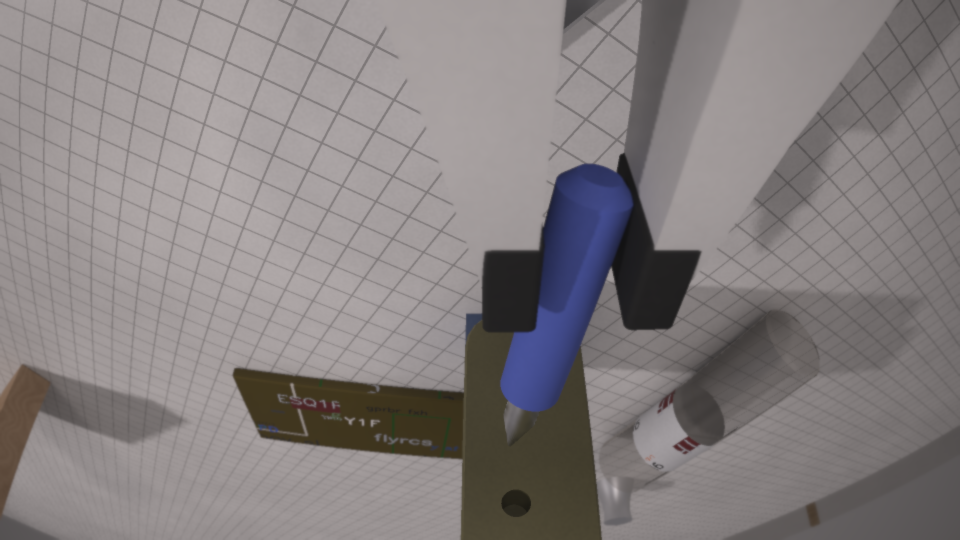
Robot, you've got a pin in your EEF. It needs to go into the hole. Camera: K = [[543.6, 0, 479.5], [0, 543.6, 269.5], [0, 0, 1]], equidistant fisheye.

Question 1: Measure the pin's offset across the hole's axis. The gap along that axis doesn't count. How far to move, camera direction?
6.2 mm toward the camera.
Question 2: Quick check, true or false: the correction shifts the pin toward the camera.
True
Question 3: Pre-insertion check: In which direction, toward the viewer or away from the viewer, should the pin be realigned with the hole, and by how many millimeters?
Toward the viewer, 6.2 mm
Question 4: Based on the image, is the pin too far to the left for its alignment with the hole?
Yes
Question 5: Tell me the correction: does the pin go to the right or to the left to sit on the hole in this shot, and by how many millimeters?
To the right, 2.4 millimeters
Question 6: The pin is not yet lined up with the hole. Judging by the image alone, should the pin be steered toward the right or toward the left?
Toward the right
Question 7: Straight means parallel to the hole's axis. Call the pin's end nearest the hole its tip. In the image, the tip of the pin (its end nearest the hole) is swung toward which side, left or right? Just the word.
left
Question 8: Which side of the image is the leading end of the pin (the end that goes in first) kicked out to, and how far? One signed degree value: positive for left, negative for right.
8°
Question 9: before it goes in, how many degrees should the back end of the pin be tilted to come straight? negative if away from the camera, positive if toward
+11°
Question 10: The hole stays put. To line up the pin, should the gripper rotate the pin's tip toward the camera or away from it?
Rotate the tip 11° away from the camera.
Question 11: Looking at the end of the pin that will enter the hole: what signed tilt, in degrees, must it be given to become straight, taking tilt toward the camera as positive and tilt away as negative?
-11°
